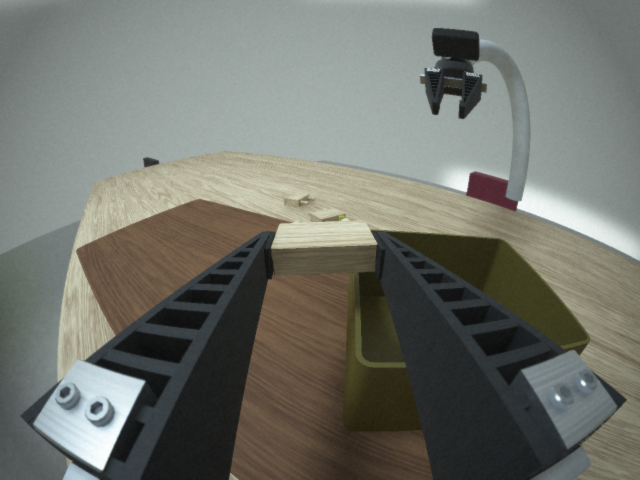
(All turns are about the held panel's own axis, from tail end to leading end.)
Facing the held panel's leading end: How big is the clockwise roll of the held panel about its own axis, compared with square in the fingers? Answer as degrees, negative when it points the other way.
3
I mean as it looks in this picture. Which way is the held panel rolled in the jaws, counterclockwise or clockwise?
counterclockwise
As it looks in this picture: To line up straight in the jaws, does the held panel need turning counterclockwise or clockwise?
clockwise
